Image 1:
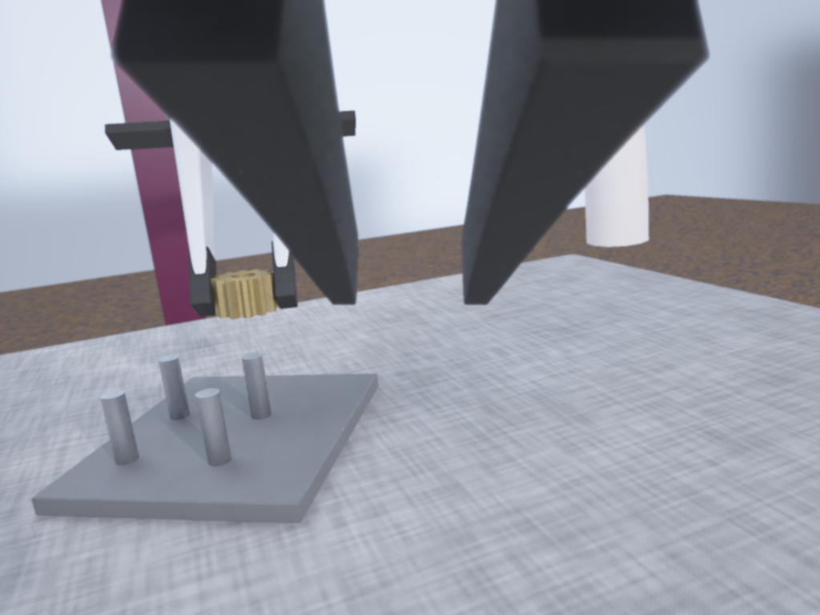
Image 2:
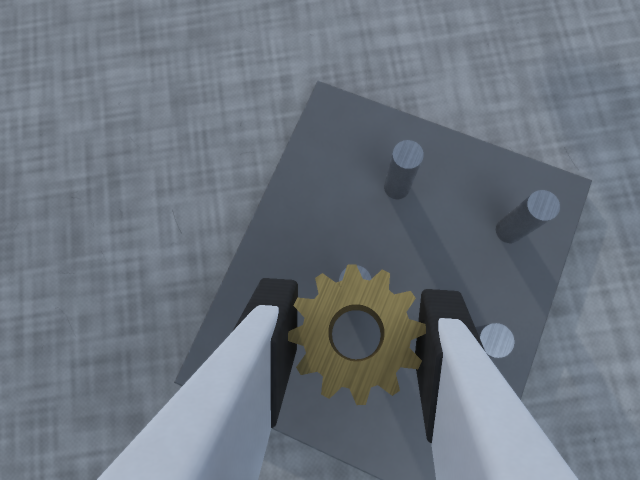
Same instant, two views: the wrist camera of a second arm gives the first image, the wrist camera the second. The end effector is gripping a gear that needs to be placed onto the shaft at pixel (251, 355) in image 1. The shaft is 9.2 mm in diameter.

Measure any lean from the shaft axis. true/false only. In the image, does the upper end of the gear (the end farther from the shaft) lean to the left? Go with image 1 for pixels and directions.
false
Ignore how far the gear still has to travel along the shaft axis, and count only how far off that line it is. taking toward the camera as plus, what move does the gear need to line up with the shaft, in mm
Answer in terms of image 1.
+15.4 mm
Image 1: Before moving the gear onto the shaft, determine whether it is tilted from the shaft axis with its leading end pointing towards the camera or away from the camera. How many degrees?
1 degree towards
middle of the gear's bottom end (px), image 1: (247, 311)
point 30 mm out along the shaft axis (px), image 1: (241, 291)
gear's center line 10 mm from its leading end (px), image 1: (245, 290)
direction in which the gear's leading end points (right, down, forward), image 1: [0.06, 0.97, 0.24]
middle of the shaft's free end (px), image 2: (355, 281)
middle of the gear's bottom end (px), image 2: (356, 334)
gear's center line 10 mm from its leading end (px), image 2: (356, 333)
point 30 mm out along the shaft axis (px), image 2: (359, 261)
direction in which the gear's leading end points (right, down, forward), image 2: [0.07, 0.21, 0.97]
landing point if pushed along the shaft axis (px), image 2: (354, 336)
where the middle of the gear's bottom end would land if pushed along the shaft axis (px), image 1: (253, 345)
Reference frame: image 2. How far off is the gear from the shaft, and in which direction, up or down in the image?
15.4 mm down
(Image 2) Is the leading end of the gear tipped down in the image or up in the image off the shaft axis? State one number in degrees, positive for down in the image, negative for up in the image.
-1
